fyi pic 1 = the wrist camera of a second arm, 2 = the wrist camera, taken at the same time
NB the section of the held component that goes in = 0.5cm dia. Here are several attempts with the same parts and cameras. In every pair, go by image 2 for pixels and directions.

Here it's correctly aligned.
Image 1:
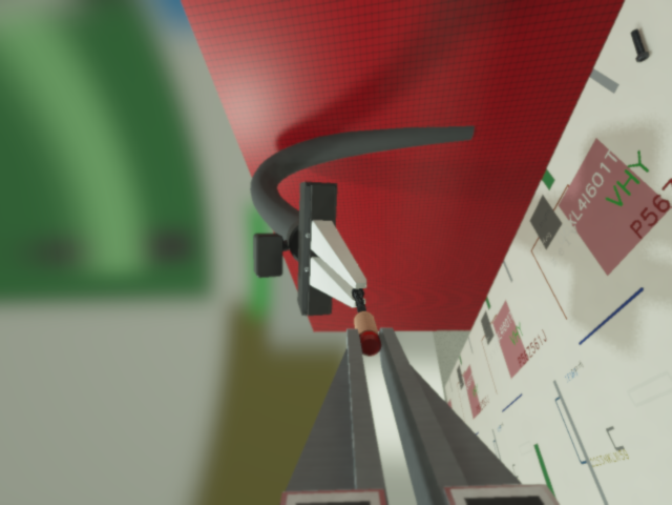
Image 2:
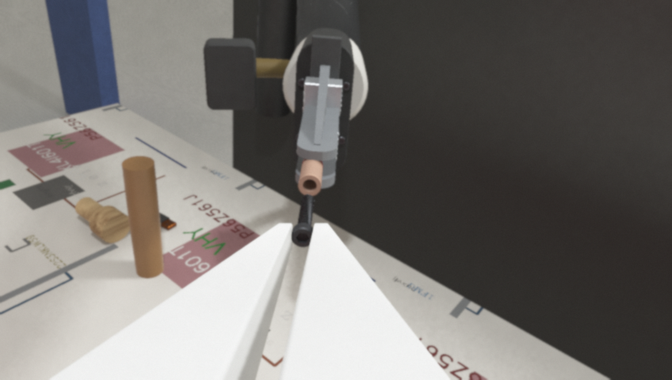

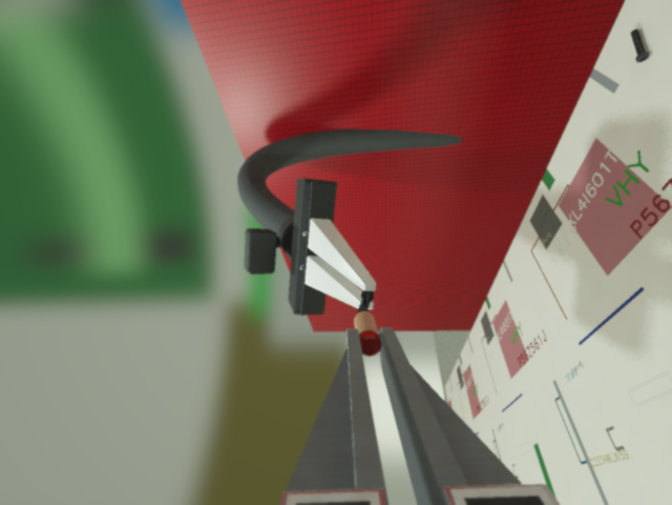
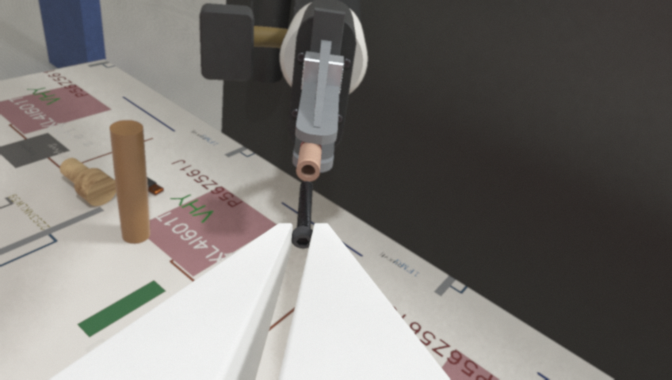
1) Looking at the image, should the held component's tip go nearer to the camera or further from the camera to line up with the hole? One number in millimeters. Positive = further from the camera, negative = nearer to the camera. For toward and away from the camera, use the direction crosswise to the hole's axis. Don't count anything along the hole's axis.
0
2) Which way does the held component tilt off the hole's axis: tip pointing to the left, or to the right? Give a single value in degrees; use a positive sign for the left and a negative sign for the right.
2.1
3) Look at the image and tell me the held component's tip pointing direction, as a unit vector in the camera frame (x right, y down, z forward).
[-0.01, -0.65, 0.76]

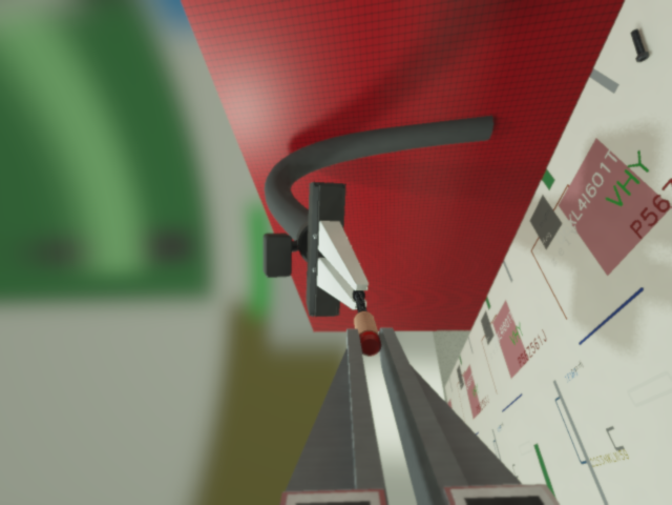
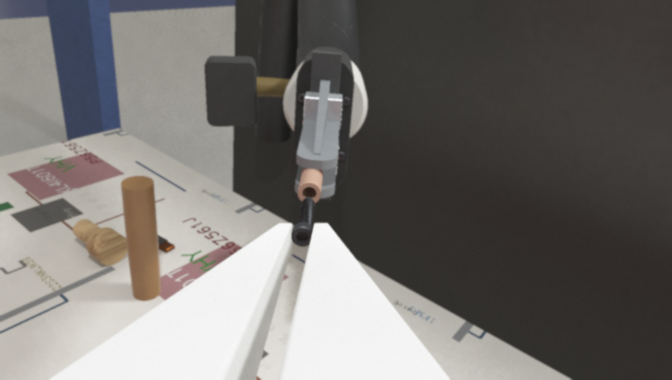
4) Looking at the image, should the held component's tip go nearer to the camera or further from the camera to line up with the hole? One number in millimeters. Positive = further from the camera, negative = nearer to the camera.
0
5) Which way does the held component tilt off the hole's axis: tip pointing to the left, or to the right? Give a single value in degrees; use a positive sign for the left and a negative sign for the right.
-0.3
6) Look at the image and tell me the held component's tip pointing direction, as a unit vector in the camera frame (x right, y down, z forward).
[0.01, -0.36, 0.93]

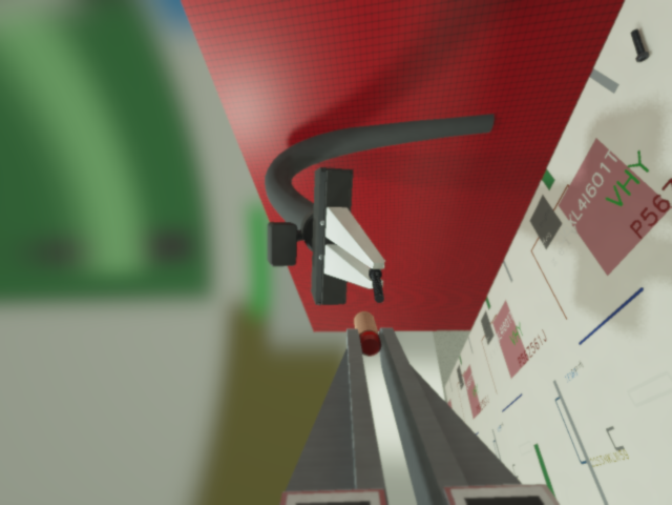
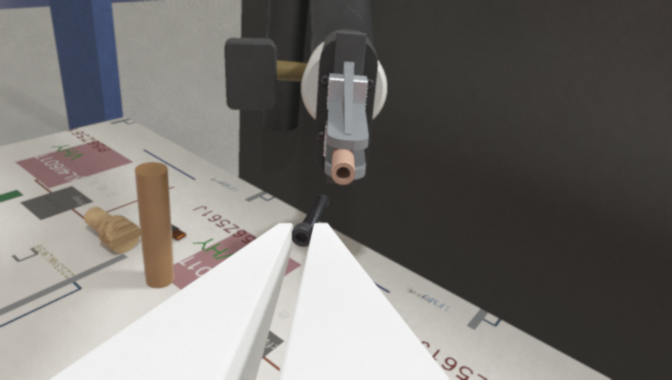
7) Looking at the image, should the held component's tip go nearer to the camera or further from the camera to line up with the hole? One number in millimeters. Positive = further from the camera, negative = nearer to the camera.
-8
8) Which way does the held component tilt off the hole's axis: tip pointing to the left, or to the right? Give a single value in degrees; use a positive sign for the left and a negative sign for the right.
-12.3
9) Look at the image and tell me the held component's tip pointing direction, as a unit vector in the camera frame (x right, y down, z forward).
[0.21, -0.40, 0.89]
